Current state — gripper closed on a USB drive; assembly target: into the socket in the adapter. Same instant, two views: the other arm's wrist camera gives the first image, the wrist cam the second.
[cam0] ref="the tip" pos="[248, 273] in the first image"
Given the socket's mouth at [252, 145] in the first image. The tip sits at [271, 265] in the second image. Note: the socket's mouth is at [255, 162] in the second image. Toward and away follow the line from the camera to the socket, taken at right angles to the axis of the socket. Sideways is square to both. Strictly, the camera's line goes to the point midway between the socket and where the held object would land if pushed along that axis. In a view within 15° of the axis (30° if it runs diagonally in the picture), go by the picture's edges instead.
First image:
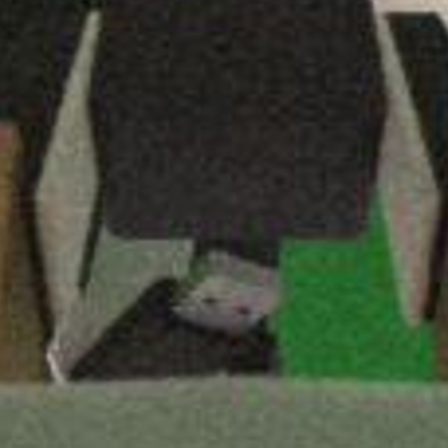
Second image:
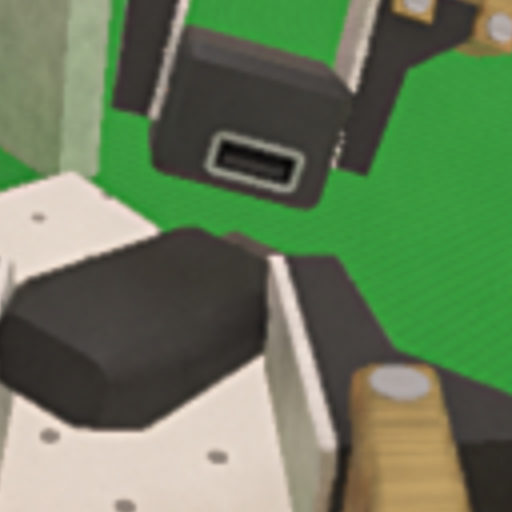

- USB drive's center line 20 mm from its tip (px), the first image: [178, 337]

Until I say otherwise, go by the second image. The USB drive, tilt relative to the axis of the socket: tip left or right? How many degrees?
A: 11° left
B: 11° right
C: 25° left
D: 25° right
D

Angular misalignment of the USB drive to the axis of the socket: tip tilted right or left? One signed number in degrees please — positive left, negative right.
-25
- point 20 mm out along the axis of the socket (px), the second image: [271, 204]
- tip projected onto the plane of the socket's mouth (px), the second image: [246, 188]

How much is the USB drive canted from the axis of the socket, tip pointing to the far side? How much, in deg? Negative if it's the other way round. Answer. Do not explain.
+20

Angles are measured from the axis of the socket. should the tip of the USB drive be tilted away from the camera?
no
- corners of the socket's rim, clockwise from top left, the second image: [220, 137], [298, 158], [288, 187], [211, 166]
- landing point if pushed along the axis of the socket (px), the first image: [250, 117]
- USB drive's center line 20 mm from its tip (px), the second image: [196, 300]
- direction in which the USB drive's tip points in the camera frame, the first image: [0.53, -0.61, -0.58]
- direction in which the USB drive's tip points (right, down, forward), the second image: [0.50, -0.25, 0.83]

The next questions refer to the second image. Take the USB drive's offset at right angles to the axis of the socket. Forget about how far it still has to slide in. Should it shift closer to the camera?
Yes

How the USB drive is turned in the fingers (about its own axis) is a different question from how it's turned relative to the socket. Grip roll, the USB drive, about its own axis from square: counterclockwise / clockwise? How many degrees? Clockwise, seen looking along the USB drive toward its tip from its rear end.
clockwise, 19°
